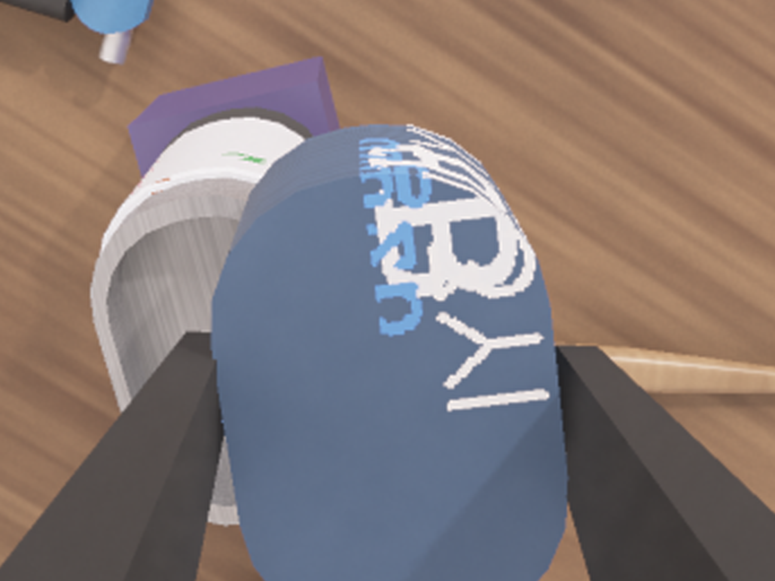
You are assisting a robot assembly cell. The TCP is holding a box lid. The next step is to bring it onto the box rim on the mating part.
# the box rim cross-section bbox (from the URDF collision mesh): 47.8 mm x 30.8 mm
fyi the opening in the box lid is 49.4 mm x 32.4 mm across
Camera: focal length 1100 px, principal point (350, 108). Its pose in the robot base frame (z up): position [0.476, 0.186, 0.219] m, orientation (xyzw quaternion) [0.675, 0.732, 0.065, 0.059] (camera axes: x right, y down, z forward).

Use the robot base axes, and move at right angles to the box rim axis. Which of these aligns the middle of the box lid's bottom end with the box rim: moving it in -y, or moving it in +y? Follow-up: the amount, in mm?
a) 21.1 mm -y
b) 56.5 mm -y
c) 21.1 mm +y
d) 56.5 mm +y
a

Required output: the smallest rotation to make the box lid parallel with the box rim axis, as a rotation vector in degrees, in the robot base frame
[0, 0, 0]

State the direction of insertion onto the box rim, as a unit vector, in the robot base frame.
[0.00, 0.00, -1.00]

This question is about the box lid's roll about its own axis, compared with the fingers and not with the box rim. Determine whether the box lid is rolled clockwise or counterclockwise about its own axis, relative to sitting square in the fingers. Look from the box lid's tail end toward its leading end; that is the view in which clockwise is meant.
Counterclockwise

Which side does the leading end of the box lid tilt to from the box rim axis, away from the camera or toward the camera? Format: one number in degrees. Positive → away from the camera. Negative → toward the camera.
0

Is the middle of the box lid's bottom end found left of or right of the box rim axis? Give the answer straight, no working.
Right

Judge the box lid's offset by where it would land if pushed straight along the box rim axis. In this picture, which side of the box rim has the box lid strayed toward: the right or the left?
It has strayed toward the right.

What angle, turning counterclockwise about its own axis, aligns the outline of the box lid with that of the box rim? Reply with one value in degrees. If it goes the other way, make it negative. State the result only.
6

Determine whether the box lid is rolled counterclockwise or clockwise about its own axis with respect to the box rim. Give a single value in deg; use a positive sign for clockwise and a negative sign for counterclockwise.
6

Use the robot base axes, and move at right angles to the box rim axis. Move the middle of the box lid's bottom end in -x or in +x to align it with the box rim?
+x

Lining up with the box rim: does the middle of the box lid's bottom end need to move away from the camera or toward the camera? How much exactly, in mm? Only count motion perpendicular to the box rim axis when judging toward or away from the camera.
11.3 mm away

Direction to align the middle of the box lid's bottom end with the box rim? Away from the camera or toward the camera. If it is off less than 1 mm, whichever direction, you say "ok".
Away
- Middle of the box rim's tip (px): (222, 364)
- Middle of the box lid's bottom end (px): (384, 323)
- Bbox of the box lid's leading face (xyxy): [237, 124, 527, 510]
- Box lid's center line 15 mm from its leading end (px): (388, 371)
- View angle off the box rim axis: 24 degrees
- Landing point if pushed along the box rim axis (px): (382, 303)
